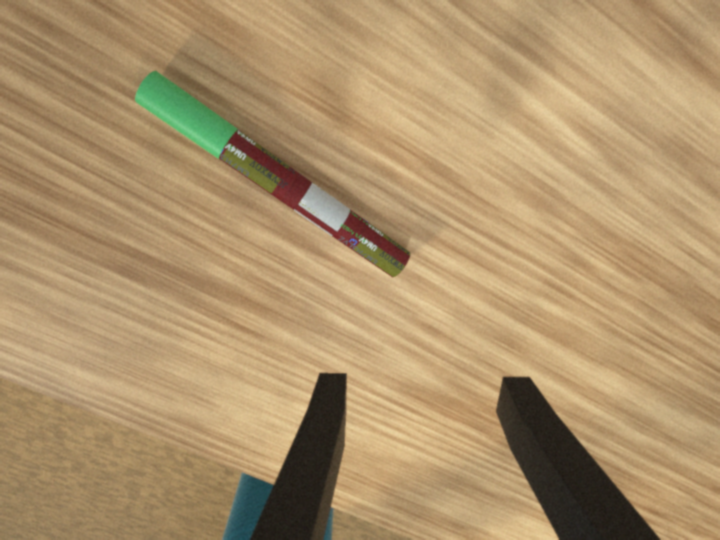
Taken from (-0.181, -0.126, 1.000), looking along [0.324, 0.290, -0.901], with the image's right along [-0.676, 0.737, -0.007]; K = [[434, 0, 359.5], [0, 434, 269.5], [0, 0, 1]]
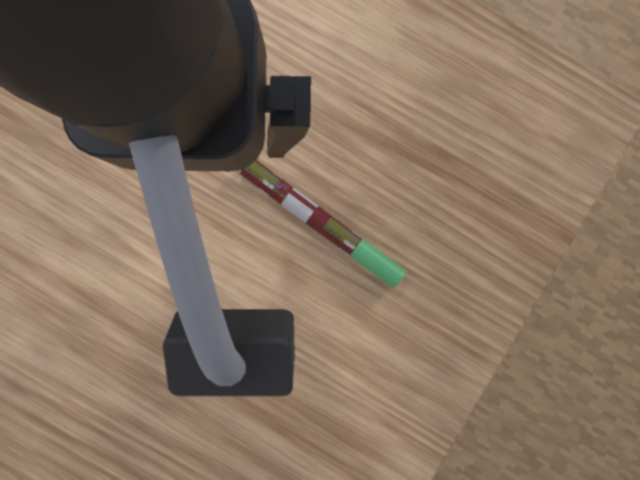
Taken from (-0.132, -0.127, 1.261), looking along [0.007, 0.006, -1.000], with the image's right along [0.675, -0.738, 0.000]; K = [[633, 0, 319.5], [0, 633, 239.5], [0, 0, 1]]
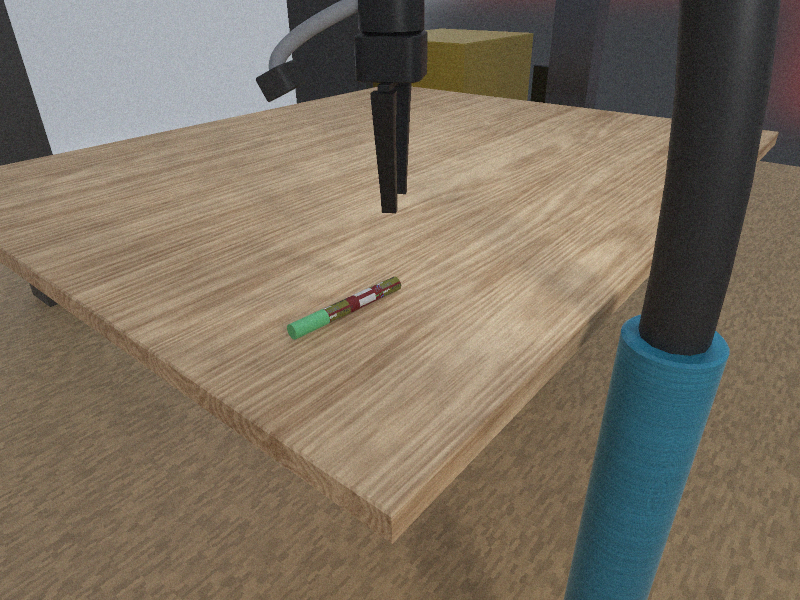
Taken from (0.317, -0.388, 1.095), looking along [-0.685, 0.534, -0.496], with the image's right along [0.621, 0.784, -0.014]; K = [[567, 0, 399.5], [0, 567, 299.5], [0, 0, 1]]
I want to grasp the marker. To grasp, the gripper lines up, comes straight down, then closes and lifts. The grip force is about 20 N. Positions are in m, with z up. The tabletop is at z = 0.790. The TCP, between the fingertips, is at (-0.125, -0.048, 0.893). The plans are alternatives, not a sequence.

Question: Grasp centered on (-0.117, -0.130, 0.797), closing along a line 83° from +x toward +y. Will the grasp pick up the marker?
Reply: No.

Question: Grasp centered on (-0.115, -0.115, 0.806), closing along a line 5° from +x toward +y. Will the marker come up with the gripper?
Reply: No

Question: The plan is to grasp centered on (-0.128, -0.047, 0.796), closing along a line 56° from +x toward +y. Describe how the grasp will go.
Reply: It slips out as the fingers close.

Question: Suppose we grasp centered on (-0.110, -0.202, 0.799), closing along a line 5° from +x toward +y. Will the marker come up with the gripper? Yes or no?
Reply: No

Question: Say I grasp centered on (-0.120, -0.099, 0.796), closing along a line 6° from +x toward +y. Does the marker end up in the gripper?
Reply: Yes

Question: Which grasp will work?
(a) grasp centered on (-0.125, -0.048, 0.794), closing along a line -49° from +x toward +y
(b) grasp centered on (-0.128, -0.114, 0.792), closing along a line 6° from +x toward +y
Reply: (b)

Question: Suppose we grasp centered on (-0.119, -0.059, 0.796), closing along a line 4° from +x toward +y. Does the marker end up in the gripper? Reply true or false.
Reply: true

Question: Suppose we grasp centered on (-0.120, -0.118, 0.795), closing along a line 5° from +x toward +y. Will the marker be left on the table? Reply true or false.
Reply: false

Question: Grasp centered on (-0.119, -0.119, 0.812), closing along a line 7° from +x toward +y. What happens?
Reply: The fingers miss it, and close on air.
